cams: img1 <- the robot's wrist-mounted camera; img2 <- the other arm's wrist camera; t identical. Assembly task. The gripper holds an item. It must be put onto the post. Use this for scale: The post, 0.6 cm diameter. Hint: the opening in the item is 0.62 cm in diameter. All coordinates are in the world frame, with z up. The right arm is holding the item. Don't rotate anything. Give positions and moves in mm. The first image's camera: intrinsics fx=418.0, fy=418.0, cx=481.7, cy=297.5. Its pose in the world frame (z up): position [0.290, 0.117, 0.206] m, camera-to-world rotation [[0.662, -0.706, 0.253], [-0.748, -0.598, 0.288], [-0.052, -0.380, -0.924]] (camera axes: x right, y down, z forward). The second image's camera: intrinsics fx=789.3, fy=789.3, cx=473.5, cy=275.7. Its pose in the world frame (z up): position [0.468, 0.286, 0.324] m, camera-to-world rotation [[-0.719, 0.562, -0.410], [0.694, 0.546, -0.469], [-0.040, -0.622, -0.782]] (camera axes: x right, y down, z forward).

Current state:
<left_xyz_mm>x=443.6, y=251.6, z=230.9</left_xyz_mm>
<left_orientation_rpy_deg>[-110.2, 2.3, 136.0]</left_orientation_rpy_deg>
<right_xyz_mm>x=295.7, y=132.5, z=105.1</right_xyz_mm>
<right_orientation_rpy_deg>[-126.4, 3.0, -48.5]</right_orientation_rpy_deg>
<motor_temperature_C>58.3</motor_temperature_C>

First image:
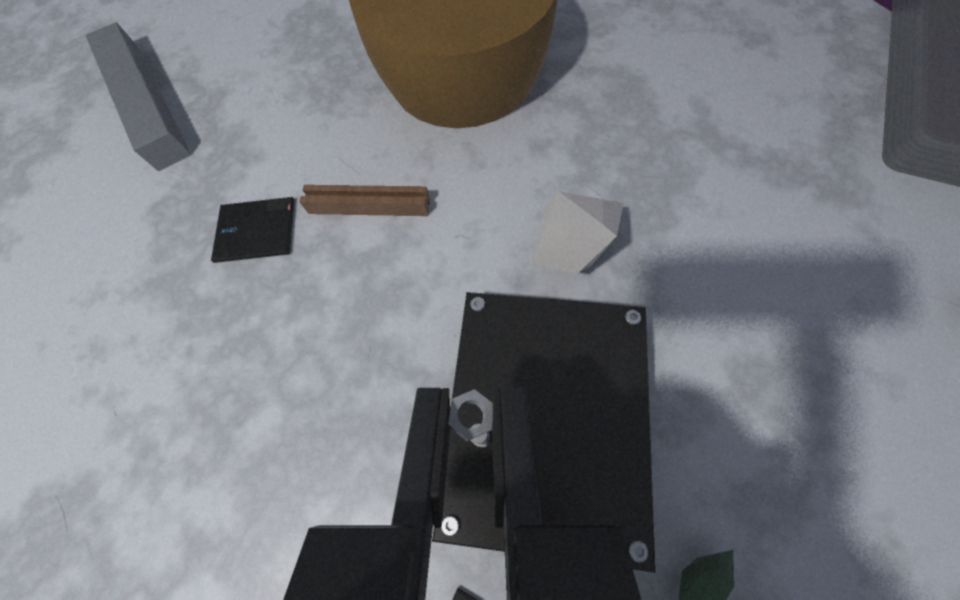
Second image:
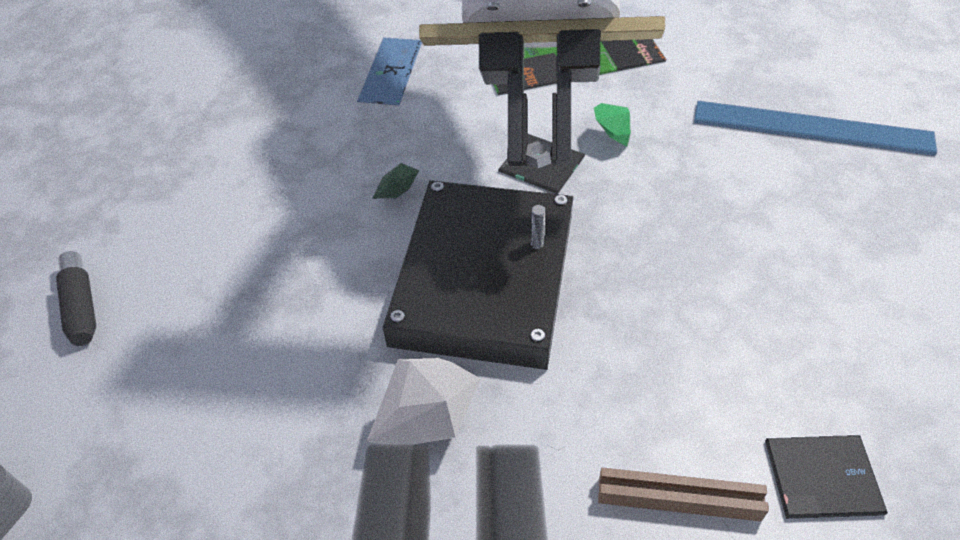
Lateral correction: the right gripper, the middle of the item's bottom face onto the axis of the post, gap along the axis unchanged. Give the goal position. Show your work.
Now at x=295.7, y=132.5, z=105.1
Move by x=-1.0, y=-0.9, z=0.0
x: 295.7 - 1.0 = 294.7
y: 132.5 - 0.9 = 131.6
z: 105.1 + 0.0 = 105.1
Answer: x=294.7, y=131.6, z=105.1
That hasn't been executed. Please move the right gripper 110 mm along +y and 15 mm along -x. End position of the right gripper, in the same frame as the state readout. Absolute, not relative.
x=280.7, y=242.5, z=105.1
